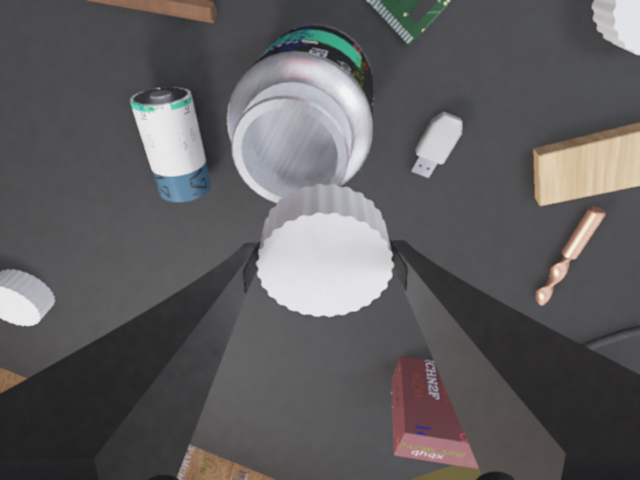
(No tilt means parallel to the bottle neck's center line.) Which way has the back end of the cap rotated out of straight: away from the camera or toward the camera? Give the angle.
Toward the camera, 2.9°
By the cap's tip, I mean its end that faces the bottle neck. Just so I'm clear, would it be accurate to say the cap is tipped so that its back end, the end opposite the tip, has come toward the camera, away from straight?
Yes
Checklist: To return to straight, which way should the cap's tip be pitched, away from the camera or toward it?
The tip should be pitched 2.9° toward the camera.
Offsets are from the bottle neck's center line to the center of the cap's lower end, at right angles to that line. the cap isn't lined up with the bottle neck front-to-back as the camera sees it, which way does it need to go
forward, toward the camera
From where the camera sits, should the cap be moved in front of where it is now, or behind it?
in front
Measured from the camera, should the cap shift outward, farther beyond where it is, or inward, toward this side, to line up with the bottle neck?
Inward
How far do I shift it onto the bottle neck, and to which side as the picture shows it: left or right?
23 mm to the left
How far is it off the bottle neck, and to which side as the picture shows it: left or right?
23 mm to the right
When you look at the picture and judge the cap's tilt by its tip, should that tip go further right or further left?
The tip should go further right.
